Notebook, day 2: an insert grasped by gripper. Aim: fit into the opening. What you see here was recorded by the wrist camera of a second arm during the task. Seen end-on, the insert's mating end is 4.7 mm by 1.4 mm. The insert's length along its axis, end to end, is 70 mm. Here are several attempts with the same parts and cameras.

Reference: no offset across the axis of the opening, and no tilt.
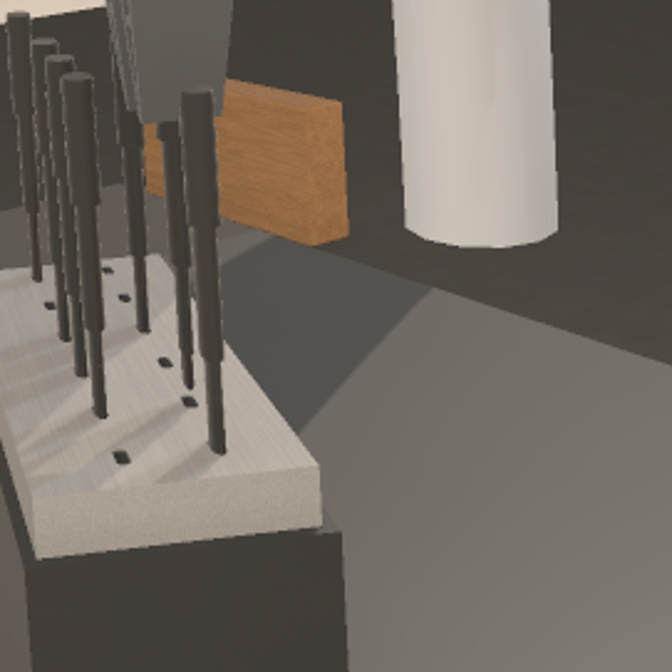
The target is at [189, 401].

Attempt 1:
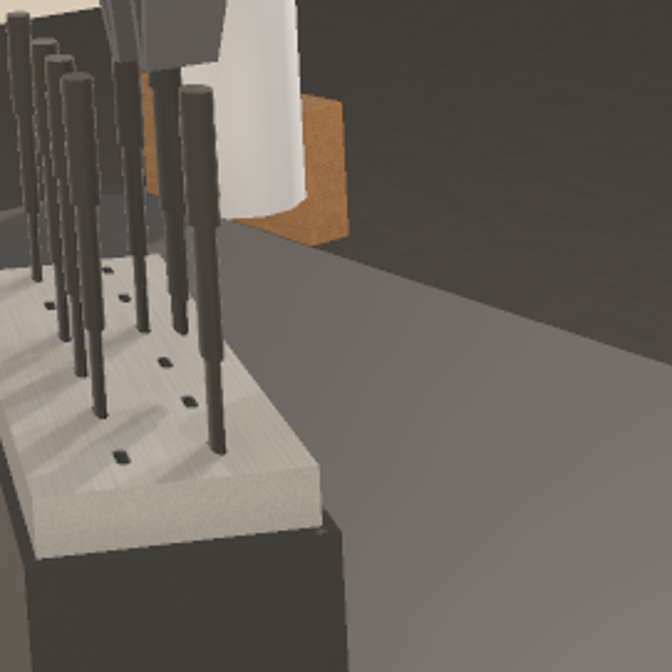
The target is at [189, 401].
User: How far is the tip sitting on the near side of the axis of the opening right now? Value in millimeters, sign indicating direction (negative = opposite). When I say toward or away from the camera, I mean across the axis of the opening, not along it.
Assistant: -4
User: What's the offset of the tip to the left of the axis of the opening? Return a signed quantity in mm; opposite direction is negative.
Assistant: 1
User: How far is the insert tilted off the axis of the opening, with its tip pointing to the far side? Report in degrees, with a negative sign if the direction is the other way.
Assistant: 0

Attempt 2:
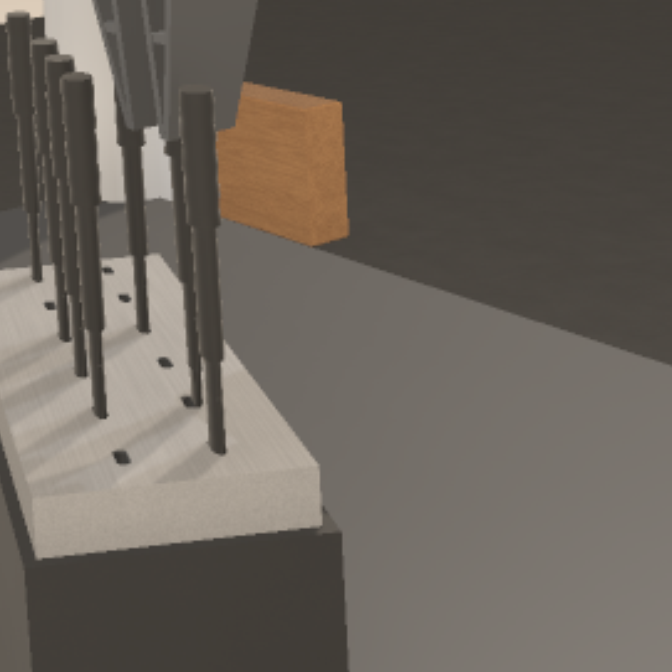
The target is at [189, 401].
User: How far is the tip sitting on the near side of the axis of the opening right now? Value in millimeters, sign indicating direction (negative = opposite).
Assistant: 1
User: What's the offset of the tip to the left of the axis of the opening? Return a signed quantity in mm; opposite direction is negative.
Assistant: -1
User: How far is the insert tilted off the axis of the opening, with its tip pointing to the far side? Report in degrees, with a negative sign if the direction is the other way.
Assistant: -1

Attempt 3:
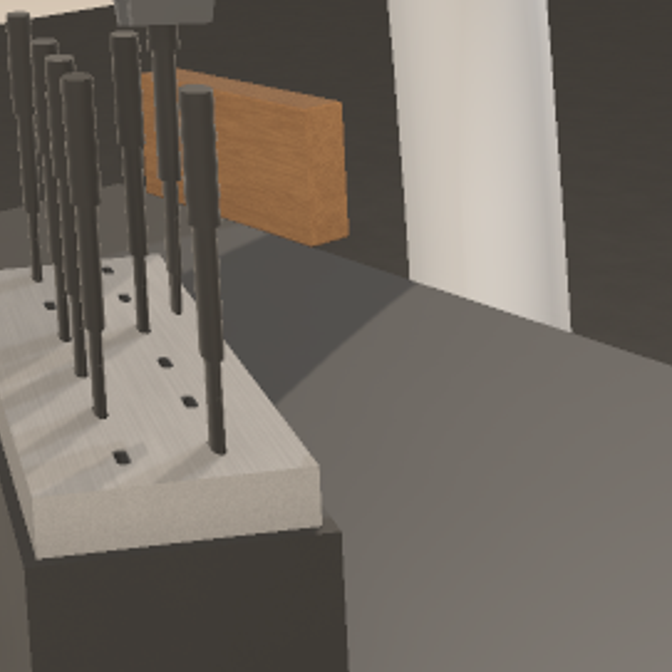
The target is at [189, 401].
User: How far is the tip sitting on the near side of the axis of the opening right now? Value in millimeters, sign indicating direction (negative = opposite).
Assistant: 7
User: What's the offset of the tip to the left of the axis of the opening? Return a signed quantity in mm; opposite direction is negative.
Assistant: 1
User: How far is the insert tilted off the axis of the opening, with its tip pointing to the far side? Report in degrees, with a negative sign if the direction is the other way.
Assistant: -9

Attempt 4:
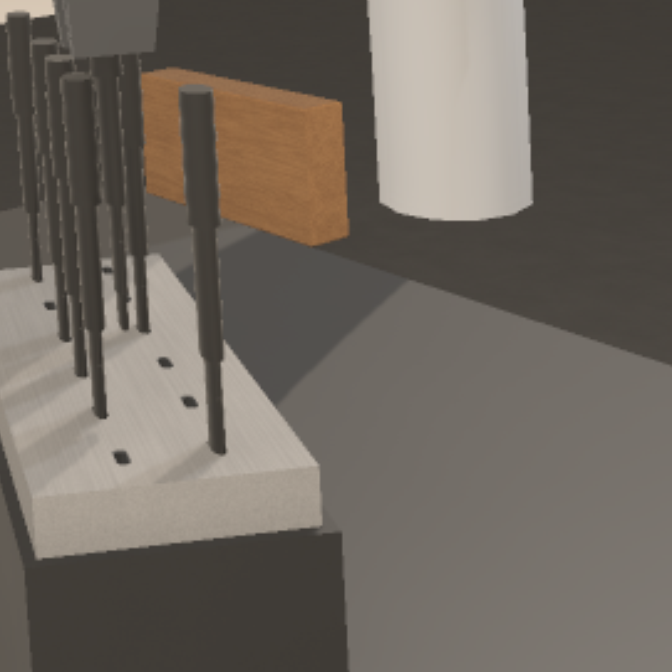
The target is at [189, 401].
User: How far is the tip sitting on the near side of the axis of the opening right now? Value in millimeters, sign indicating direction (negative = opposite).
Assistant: 4
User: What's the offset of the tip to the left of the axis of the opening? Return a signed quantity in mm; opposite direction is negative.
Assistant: 11
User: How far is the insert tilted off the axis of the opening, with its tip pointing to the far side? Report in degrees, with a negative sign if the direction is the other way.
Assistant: 0

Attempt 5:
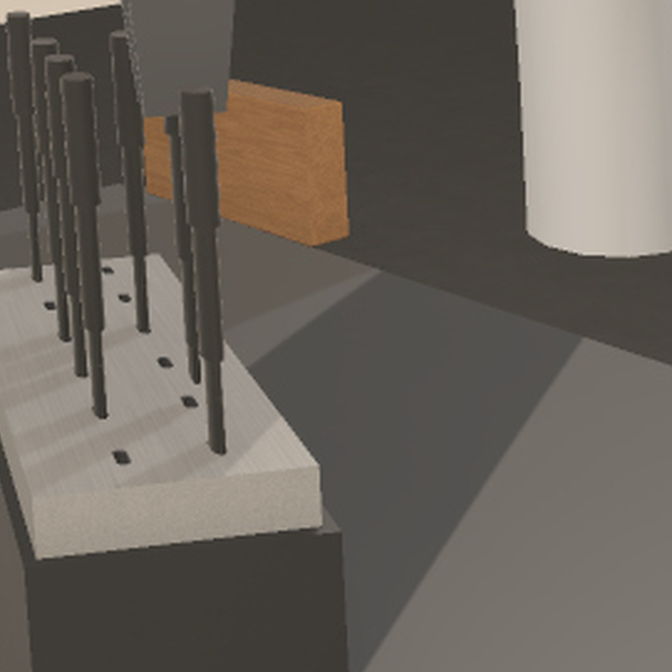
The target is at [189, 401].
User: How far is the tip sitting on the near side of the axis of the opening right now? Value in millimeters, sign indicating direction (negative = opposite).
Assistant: 0
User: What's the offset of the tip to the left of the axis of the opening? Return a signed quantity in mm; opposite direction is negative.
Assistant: -1
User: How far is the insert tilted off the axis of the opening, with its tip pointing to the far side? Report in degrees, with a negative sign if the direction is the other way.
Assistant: 0

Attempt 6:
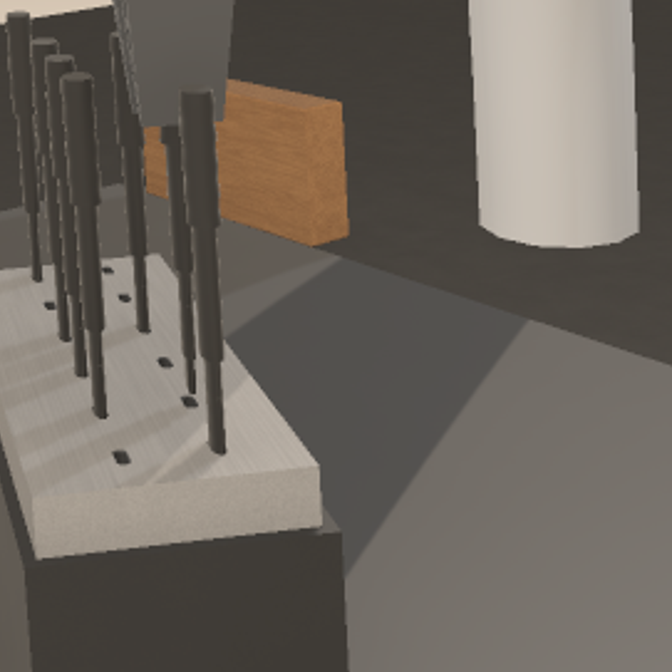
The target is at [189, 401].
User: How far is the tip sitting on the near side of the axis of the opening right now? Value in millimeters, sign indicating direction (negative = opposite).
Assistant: 2
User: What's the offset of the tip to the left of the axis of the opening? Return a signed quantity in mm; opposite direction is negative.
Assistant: 0
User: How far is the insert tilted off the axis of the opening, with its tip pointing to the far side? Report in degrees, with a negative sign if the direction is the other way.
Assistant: 1

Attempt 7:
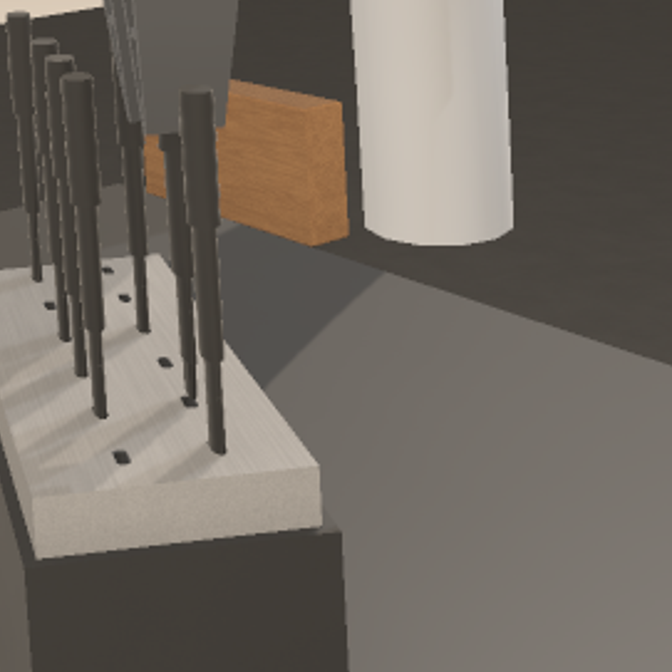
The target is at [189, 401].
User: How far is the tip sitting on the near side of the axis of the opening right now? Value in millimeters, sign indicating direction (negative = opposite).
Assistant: -2
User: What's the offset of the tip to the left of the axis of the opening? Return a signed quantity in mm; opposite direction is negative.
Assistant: 0
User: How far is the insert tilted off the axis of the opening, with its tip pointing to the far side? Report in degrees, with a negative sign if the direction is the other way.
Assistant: 0
